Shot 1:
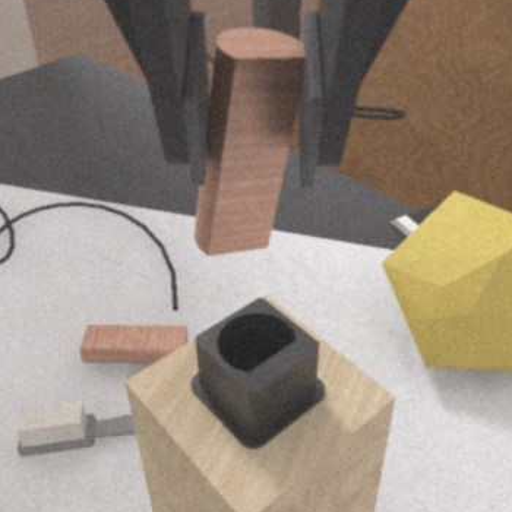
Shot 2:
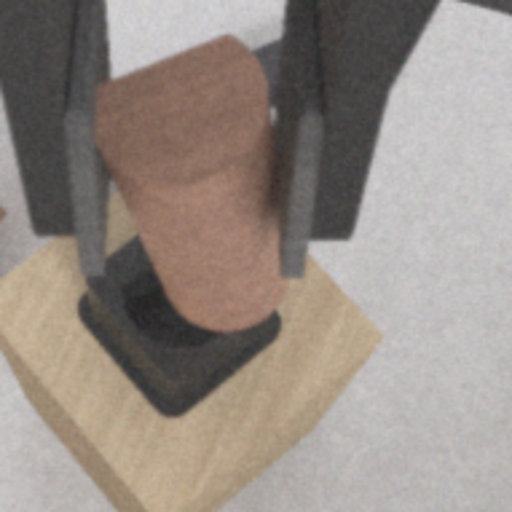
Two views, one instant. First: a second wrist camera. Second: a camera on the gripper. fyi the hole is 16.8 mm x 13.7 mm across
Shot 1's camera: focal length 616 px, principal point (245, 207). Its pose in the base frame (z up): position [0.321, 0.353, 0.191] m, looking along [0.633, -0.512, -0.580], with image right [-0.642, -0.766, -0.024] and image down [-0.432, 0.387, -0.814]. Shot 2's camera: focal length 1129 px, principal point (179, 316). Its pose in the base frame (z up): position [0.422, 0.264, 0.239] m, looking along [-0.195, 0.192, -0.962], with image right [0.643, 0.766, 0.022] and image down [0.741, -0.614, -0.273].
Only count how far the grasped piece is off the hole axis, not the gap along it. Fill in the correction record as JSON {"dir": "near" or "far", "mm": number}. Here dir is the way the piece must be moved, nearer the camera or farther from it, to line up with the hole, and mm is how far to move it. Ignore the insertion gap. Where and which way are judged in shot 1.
{"dir": "near", "mm": 5.4}
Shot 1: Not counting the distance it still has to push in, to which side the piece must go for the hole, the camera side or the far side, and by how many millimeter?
To the camera side, 5.4 mm.
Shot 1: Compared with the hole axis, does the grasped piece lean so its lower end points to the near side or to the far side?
far side
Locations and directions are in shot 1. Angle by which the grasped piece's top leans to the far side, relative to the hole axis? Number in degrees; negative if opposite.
-2
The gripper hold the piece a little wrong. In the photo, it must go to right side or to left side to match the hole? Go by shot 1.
Right side
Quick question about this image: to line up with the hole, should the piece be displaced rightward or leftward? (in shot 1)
It should be displaced rightward.
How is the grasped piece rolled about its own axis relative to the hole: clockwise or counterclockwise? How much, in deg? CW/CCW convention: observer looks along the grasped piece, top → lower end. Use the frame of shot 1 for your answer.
clockwise, 20°
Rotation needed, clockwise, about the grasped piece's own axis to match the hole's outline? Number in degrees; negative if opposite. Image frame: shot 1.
-20
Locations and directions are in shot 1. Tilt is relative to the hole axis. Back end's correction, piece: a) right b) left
b
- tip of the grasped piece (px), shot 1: (231, 237)
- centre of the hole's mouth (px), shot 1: (256, 341)
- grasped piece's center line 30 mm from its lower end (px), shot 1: (254, 101)
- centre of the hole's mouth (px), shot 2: (182, 286)
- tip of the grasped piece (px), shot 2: (226, 268)
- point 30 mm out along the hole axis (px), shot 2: (188, 205)
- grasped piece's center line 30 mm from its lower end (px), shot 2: (192, 154)
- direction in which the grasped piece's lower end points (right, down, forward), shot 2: [0.14, 0.30, 0.94]
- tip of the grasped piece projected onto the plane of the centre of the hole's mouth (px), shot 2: (215, 324)
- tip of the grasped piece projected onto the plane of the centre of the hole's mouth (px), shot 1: (235, 323)
